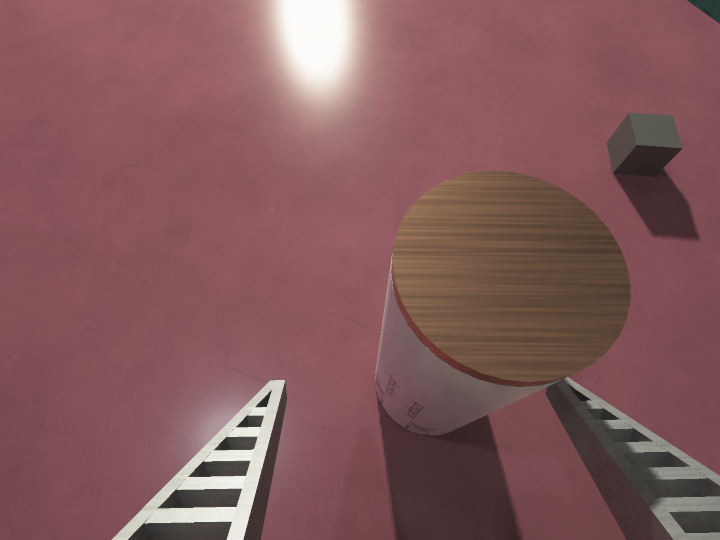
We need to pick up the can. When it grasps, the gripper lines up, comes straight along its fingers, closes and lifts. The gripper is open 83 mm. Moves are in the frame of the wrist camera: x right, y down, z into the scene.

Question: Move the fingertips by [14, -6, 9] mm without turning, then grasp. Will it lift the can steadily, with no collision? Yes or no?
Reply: Yes
